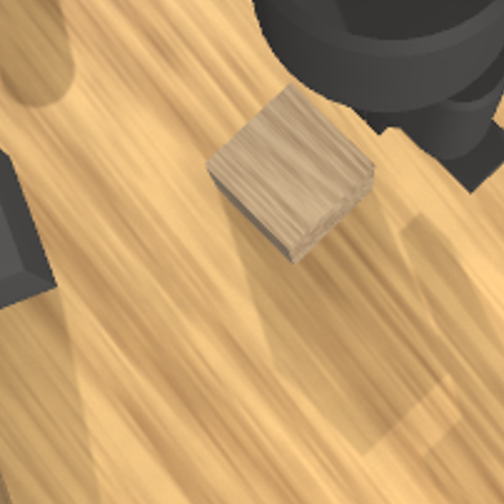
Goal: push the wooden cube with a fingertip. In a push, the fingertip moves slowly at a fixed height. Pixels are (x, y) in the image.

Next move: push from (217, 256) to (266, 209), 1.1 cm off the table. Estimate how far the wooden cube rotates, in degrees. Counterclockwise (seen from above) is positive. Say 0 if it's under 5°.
0
